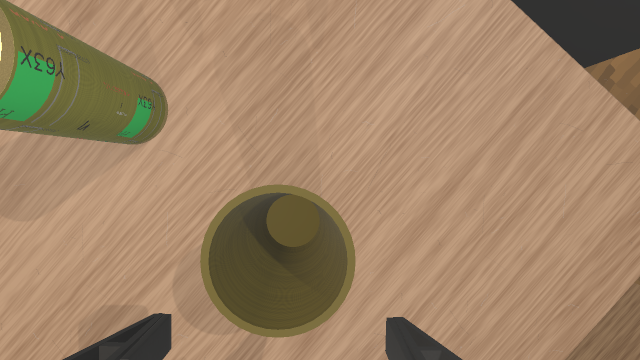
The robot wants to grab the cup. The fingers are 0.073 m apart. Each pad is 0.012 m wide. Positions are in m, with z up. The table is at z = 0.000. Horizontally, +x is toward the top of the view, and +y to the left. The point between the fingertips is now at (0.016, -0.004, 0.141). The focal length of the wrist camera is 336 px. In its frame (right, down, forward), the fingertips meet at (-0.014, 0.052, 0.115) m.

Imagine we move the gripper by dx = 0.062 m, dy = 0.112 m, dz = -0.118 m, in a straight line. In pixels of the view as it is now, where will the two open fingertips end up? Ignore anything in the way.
(76, 157) and (185, 159)

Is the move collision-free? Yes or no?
No

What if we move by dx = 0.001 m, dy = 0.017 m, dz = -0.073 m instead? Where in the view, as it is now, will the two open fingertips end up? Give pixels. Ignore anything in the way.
(195, 264) and (327, 267)
